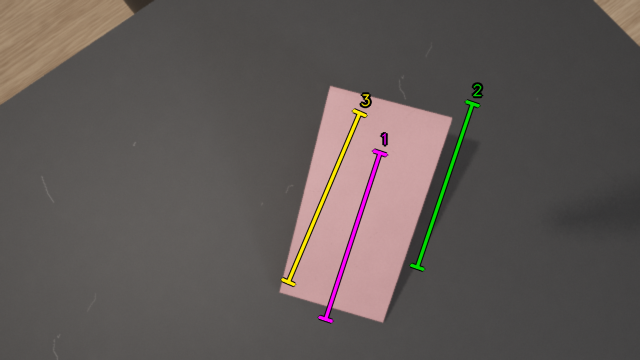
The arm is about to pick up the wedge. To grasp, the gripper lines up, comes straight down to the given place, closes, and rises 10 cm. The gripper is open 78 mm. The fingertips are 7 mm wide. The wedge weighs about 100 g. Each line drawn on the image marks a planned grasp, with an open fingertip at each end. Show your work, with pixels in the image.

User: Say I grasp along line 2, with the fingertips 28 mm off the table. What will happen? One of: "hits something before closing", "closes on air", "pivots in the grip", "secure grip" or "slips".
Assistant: Open fingertips: (417, 267) and (472, 103)
Way in: clear.
Between the pads: nothing. They close 3 mm to the side of it.
Answer: closes on air
